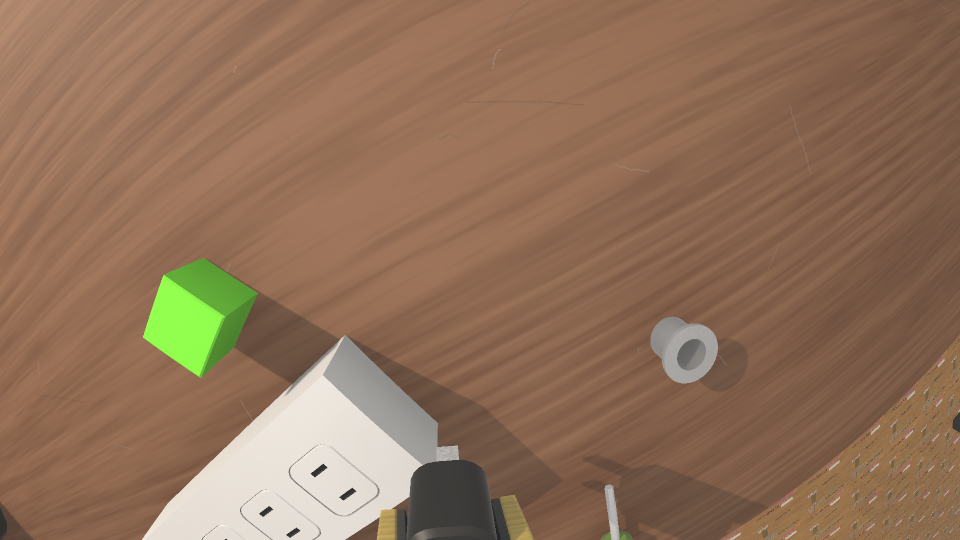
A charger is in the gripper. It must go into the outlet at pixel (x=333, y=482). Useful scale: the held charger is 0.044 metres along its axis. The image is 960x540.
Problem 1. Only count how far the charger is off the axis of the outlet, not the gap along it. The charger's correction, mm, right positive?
-35.1 mm
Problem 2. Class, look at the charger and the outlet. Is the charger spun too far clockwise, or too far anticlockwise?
clockwise
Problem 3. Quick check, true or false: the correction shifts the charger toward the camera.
False
